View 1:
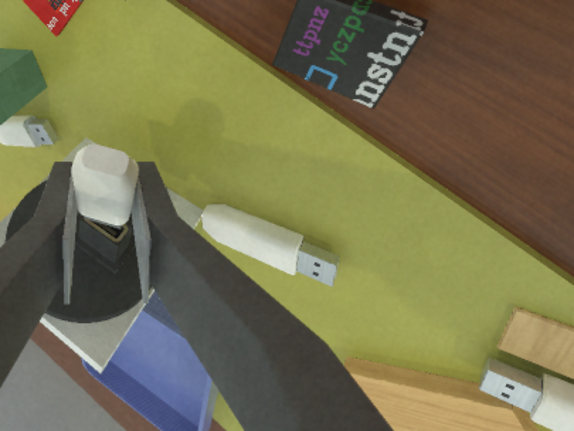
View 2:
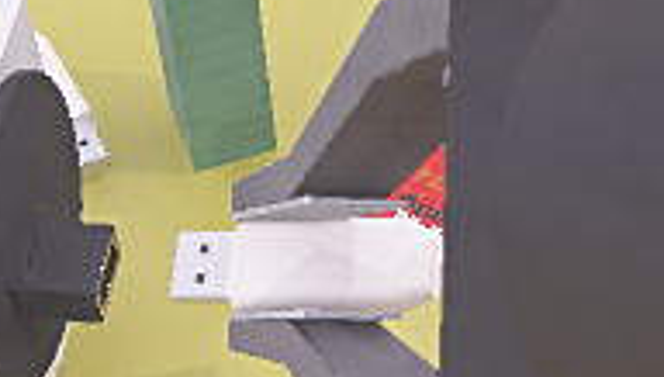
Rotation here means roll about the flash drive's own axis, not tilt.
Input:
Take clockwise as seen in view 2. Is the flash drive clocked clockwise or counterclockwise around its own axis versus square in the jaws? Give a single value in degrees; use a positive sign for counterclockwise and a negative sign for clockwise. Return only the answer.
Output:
-16.7

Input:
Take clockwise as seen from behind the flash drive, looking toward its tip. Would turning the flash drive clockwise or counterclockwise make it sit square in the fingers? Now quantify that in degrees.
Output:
16.7° counterclockwise

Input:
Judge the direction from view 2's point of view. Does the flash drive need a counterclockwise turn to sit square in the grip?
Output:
yes
